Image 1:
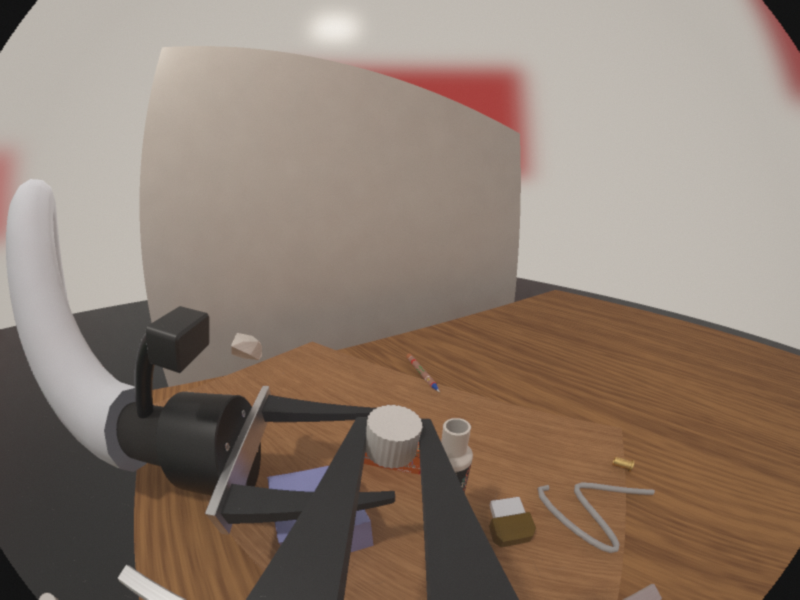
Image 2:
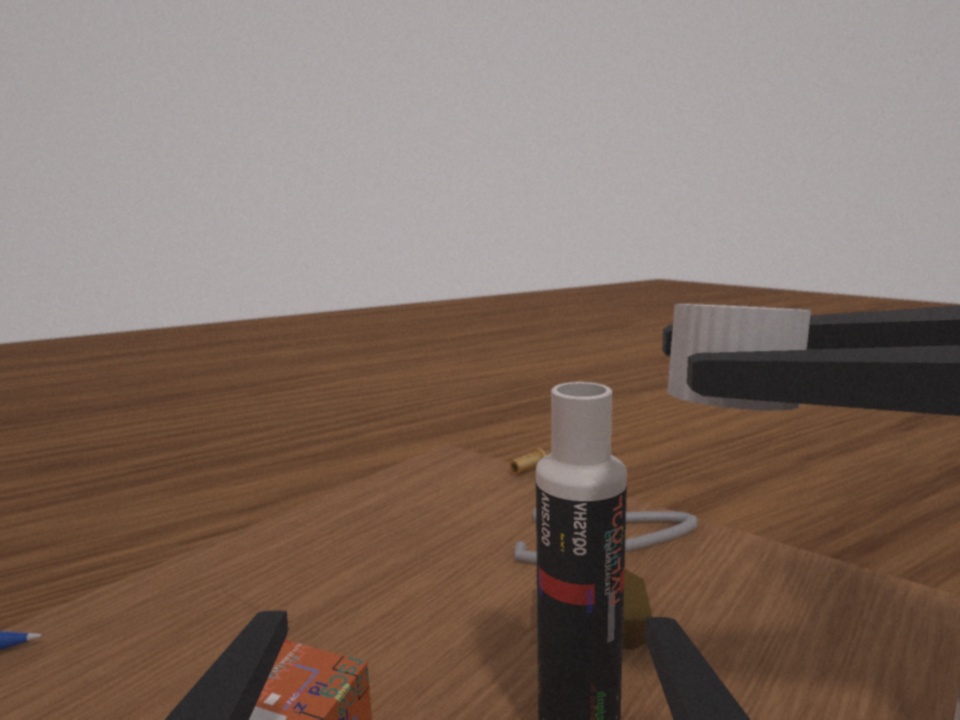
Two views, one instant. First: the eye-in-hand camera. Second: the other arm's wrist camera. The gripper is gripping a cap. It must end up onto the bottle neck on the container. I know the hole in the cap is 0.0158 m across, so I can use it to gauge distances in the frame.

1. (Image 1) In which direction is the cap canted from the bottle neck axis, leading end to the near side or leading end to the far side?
far side

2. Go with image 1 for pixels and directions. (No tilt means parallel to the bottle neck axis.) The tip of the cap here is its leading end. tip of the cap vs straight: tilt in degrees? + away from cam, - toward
+2.6°

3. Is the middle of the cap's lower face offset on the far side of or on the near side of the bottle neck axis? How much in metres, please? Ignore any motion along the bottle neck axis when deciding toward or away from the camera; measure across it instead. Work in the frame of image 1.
near side, 0.0289 m

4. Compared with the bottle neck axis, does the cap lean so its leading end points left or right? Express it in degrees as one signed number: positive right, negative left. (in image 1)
-6.9

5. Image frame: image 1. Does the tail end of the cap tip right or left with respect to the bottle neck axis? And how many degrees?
right, 6.9 degrees
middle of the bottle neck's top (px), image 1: (457, 426)
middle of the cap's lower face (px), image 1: (390, 449)
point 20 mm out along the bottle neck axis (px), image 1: (461, 394)
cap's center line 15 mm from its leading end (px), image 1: (394, 423)
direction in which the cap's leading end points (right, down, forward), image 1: [-0.12, 0.94, 0.31]
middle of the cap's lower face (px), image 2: (731, 398)
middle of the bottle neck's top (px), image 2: (581, 389)
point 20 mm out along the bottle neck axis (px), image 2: (582, 306)
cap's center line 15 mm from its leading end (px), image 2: (739, 313)
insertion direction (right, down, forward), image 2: [0.03, 0.97, 0.22]
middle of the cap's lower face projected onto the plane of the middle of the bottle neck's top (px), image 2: (728, 441)
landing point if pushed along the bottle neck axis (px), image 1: (390, 461)

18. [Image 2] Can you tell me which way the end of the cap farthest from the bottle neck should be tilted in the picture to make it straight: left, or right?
Left

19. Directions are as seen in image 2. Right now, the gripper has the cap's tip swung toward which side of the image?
Left
